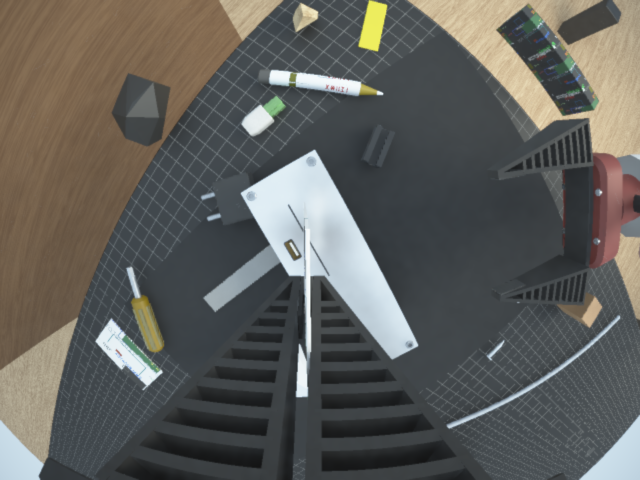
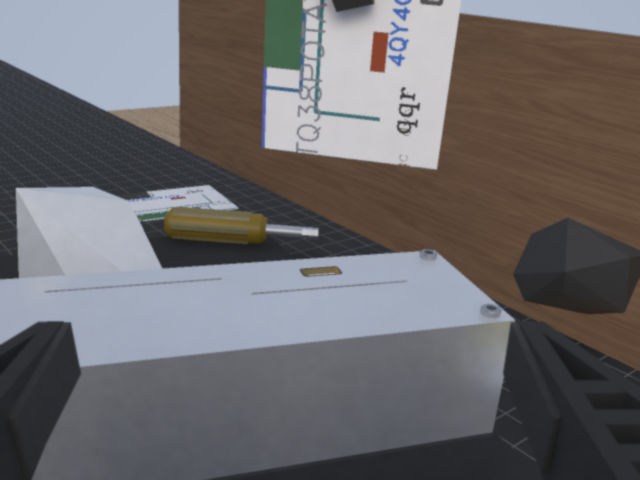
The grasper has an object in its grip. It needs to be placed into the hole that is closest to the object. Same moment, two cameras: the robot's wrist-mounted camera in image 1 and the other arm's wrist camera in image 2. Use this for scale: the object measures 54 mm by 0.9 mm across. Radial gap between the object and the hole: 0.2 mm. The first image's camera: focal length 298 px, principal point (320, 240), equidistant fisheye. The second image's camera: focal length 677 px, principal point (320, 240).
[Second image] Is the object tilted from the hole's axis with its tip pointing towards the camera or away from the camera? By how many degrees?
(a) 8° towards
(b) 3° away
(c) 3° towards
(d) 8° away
b
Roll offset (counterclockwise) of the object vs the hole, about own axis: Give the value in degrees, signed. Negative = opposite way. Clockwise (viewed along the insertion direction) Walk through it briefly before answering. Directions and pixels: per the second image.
Across its tip, its midline runs from (266, 148) to (432, 168)
Matched to the hole, that would run from (265, 161) to (423, 154)
So it's rolled about 29° clockwise
Final answer: -29
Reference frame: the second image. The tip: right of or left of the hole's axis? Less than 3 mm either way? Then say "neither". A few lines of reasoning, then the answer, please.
Tip at (347, 158), hole at (332, 287)
Gap along the axis ≈ 43.7 mm
Pushed straight in, it lands at (336, 286)
Its miss has a component of 4.0 px right
Scale that way ≈ 3.04 px/mm
Offset = 4.0 / 3.04 = 1.3 mm
Final answer: neither
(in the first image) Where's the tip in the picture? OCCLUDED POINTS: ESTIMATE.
(304, 255)
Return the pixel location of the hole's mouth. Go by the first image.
(309, 241)
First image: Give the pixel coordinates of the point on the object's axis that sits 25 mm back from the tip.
(305, 270)
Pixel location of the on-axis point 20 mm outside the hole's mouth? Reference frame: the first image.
(308, 247)
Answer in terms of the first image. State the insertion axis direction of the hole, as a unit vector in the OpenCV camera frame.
[0.00, -0.19, 0.98]
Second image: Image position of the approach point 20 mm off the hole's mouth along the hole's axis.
(337, 230)
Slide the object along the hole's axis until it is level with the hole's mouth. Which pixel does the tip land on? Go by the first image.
(307, 239)
